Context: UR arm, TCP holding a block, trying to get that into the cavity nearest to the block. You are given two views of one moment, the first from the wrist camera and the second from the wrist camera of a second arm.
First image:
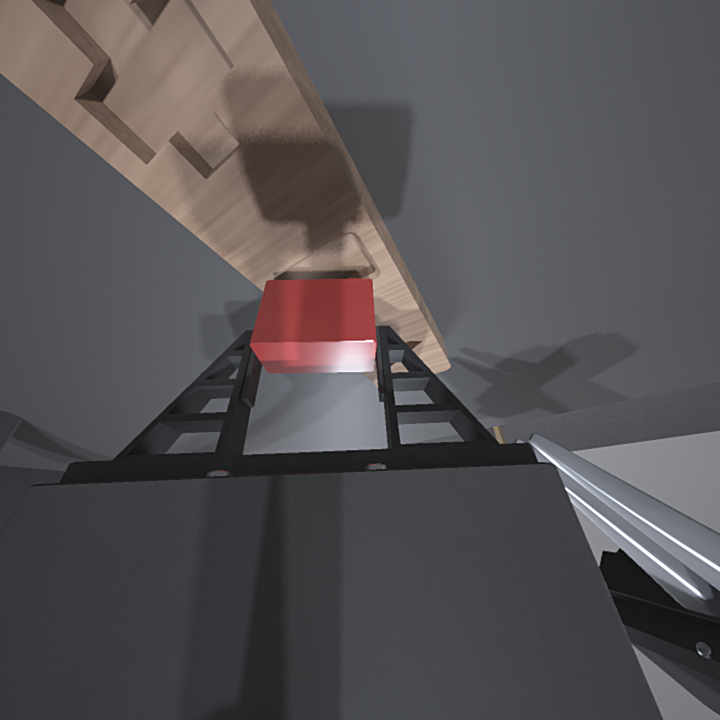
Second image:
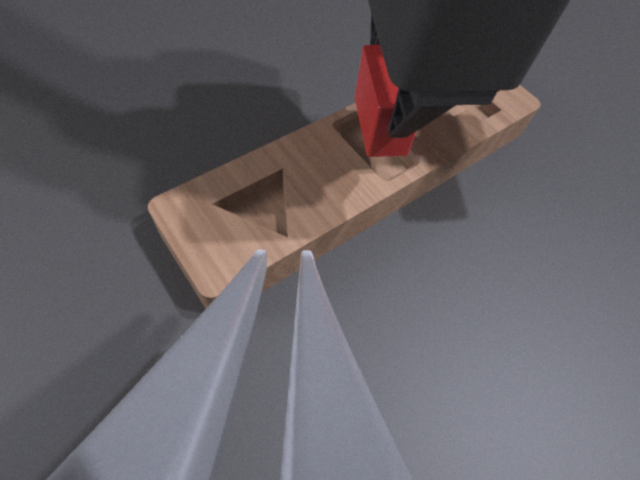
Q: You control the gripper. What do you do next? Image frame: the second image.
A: Roll the block 29° counterclockwise, as seen from its rear end. Then slide it straight in.
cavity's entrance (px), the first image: (323, 278)
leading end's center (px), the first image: (322, 298)
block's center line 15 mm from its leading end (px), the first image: (319, 326)
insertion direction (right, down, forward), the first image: [-0.04, -0.84, 0.54]
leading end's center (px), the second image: (380, 125)
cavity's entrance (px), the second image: (375, 142)
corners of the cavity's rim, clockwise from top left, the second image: (334, 124), (365, 109), (417, 161), (385, 178)
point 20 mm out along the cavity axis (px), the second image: (383, 113)
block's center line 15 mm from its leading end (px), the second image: (386, 100)
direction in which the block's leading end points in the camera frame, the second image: [-0.06, 0.51, 0.86]
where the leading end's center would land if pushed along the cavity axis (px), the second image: (375, 142)
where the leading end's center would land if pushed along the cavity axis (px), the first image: (323, 278)

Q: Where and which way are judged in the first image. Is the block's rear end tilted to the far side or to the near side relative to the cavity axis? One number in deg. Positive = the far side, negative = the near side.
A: 1

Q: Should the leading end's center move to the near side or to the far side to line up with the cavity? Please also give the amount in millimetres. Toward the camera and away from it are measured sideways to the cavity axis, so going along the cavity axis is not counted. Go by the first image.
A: 0 mm
